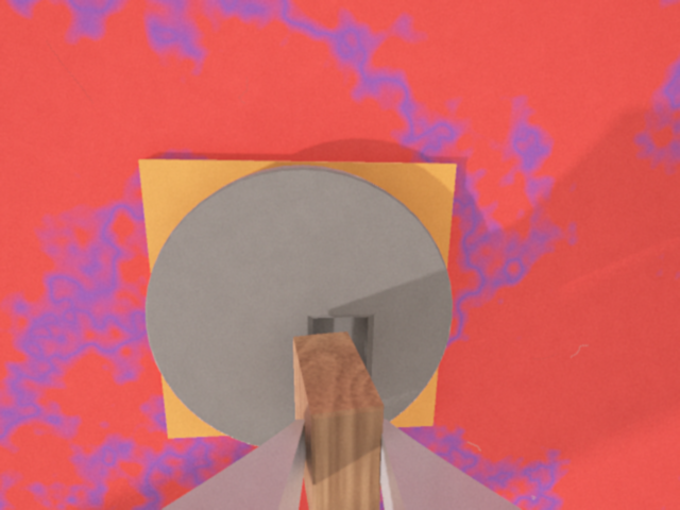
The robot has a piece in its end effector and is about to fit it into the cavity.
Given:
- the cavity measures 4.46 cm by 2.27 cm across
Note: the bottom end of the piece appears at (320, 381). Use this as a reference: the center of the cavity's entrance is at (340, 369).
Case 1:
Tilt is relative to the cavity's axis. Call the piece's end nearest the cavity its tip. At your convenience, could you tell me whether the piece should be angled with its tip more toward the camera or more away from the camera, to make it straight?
Away

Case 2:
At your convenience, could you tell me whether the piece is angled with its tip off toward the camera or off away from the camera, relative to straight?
Toward

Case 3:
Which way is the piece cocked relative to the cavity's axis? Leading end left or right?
left

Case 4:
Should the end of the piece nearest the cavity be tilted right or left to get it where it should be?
right

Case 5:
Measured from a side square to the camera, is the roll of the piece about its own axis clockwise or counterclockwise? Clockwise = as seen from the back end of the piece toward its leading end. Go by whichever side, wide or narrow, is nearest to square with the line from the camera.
clockwise
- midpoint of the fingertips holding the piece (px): (341, 441)
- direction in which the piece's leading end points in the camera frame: [-0.21, -0.29, 0.93]
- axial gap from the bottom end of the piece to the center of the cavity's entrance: 8.8 mm
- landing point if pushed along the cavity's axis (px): (319, 370)
